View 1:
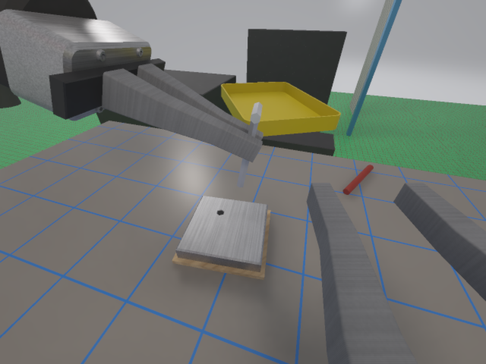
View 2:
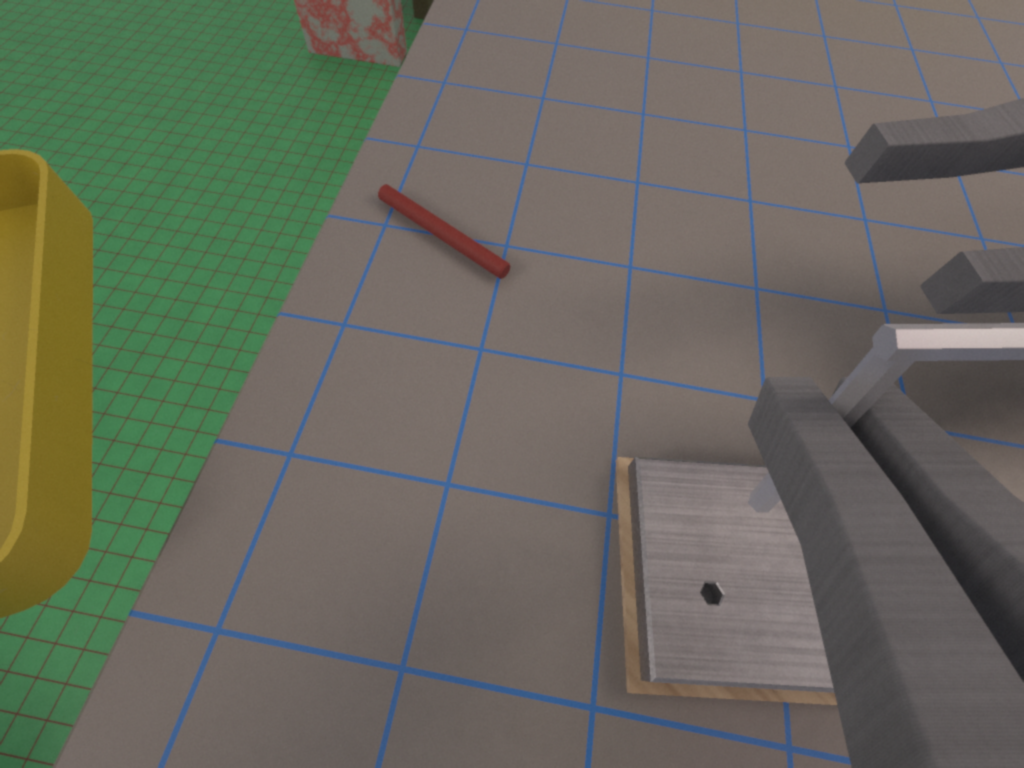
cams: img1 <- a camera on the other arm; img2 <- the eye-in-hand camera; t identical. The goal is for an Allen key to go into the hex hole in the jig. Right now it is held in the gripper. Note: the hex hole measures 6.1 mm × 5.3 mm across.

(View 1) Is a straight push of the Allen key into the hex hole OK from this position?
Not yet. Tilt the Allen key's tail end 10° left, pivoting on its leading end. Twist it 3° clockwise, as seen from its tail end. Move the Allen key 15.8 mm left and 4.3 mm away from the camera. Then guide it straight in.
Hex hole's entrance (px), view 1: [220, 212]
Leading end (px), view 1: [240, 185]
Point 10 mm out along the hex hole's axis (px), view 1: [219, 203]
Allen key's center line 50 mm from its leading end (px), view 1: [255, 118]
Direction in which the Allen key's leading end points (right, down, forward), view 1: [-0.18, 0.79, 0.58]
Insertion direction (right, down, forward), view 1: [-0.02, 0.78, 0.62]
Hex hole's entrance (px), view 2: [712, 593]
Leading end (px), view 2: [759, 503]
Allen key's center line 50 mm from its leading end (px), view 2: [880, 368]
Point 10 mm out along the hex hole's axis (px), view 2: [728, 589]
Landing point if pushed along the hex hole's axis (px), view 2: [706, 532]
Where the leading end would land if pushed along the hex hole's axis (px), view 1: [239, 215]

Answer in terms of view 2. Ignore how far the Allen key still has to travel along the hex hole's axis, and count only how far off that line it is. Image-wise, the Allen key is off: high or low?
High

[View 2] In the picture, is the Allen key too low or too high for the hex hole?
It's too high in the picture.
